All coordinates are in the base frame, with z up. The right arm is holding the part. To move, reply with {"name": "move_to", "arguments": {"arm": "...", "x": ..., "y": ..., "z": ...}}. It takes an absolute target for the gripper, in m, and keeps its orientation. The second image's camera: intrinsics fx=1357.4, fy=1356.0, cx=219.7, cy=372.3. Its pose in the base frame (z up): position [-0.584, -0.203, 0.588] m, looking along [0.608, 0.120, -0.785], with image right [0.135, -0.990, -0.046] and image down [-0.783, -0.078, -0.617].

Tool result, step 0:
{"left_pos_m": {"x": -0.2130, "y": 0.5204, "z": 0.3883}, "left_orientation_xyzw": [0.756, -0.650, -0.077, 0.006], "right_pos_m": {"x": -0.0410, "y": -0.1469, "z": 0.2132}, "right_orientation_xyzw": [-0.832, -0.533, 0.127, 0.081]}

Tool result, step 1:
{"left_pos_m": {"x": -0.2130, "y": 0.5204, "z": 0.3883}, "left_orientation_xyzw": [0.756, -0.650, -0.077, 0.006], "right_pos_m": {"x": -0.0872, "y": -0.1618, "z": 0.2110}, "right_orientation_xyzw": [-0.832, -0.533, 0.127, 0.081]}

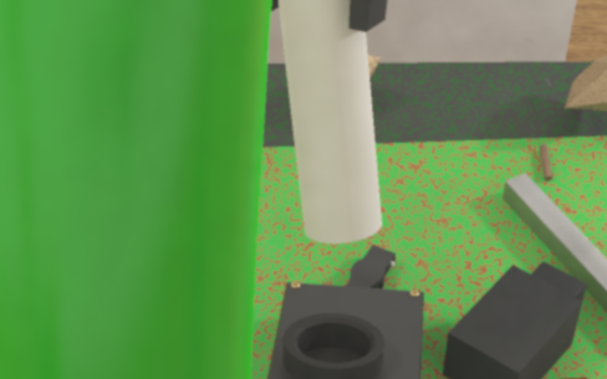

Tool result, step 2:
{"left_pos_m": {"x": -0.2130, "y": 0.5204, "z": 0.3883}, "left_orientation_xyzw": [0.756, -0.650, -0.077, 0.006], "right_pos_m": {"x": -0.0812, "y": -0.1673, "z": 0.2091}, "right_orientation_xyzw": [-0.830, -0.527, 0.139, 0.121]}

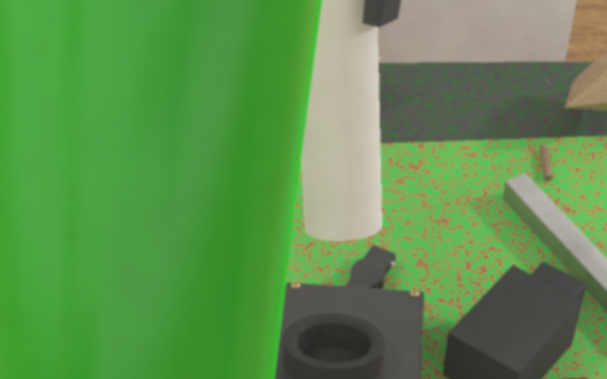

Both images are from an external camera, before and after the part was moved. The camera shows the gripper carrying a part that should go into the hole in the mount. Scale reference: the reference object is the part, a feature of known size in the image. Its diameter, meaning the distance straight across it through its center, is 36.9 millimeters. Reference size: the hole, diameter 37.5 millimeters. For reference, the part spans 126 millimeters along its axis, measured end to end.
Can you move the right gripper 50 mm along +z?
{"name": "move_to", "arguments": {"arm": "right", "x": -0.0812, "y": -0.1673, "z": 0.2591}}
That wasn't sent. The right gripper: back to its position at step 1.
{"name": "move_to", "arguments": {"arm": "right", "x": -0.0872, "y": -0.1618, "z": 0.2110}}
